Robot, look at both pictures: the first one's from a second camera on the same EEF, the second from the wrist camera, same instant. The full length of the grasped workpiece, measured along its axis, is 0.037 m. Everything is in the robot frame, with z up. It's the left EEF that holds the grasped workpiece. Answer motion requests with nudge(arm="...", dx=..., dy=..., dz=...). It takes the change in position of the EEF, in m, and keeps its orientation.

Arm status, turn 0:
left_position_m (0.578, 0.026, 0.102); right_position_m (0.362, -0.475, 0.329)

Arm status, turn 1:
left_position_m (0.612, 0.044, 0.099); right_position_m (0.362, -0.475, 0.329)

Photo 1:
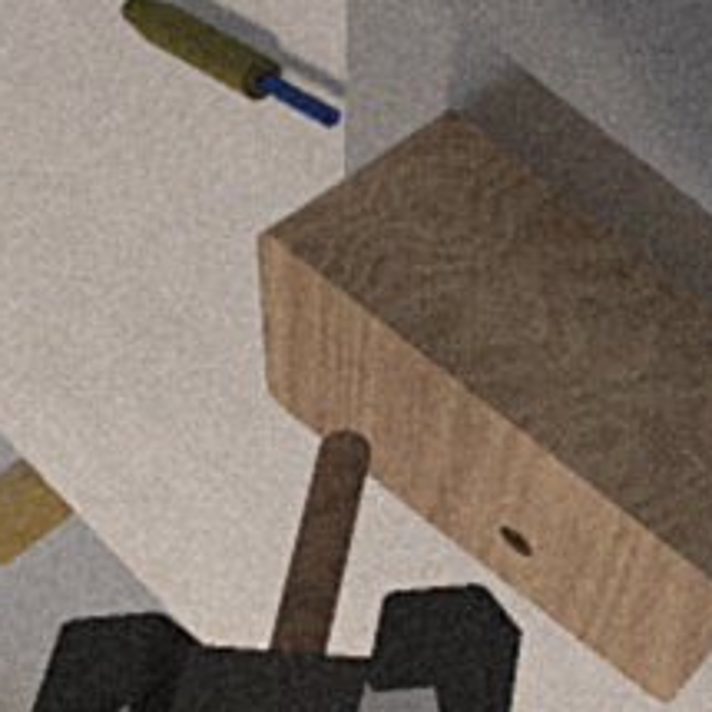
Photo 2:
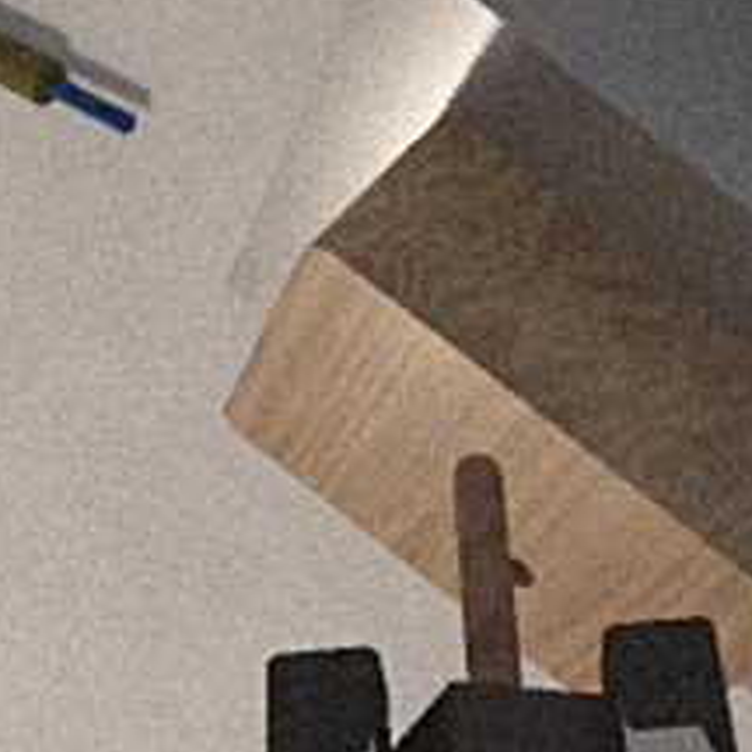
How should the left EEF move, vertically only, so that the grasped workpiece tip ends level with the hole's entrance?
nudge(arm="left", dx=0.000, dy=0.000, dz=-0.014)
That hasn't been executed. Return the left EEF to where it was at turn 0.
nudge(arm="left", dx=-0.034, dy=-0.018, dz=0.003)
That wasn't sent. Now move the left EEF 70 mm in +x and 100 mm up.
nudge(arm="left", dx=0.070, dy=0.000, dz=0.100)
